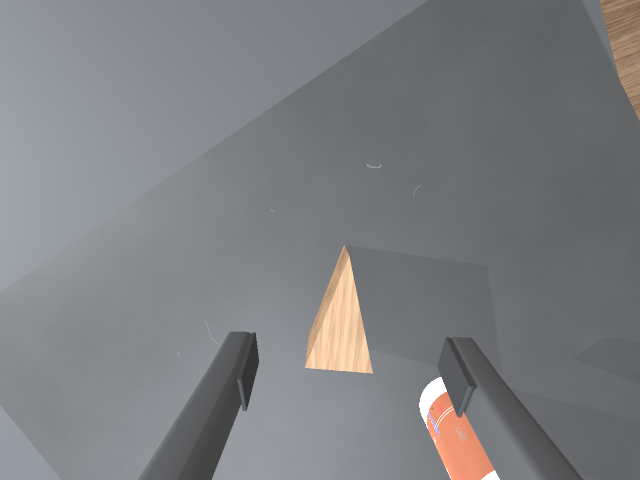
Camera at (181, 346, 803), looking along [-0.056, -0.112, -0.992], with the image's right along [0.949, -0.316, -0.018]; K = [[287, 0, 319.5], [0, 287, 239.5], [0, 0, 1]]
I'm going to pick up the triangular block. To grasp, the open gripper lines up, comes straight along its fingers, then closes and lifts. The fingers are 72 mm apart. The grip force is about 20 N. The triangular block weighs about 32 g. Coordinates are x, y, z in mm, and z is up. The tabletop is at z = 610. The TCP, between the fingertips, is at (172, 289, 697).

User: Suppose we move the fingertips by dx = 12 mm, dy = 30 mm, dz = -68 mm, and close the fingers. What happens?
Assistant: It's held firmly, and lifts cleanly.
